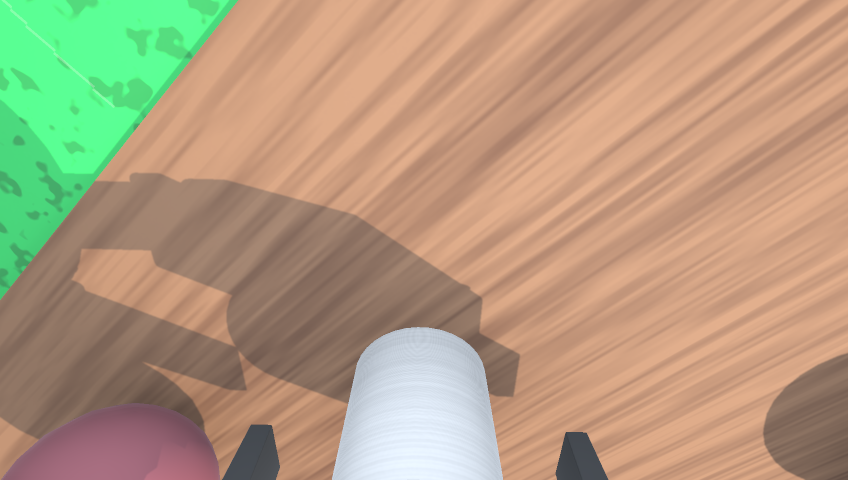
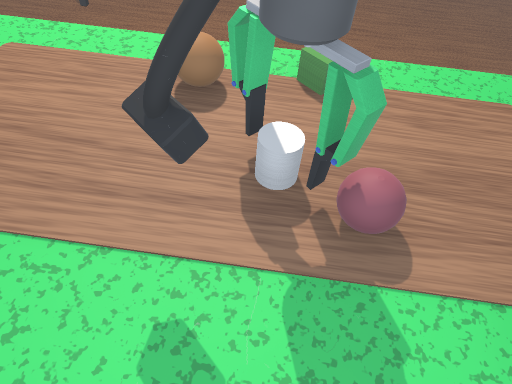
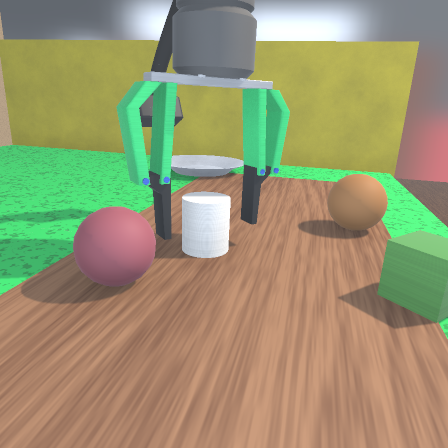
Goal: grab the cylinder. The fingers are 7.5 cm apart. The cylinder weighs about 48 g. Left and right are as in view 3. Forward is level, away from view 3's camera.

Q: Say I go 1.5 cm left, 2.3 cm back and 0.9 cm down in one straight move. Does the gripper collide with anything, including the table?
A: Yes.
